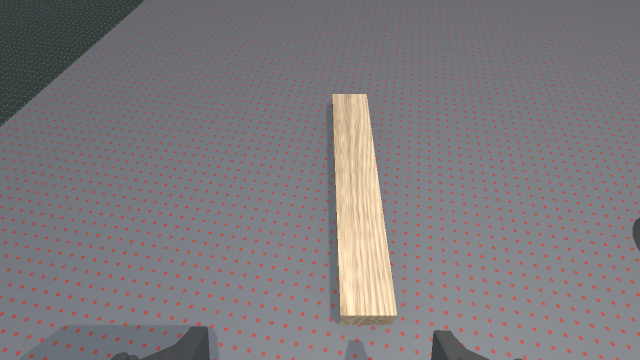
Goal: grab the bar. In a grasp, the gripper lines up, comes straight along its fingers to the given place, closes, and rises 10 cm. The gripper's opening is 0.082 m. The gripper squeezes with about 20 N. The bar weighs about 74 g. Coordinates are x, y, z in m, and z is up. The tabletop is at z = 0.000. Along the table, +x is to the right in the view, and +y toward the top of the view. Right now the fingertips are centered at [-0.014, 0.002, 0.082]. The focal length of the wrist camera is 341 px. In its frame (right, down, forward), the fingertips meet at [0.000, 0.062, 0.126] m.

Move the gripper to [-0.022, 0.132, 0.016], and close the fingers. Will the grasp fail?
Yes

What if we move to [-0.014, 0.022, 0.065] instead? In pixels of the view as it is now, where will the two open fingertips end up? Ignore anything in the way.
[228, 308] and [412, 311]

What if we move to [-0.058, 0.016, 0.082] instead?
[103, 308] and [311, 311]

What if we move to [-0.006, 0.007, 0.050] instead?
[246, 353] and [427, 356]
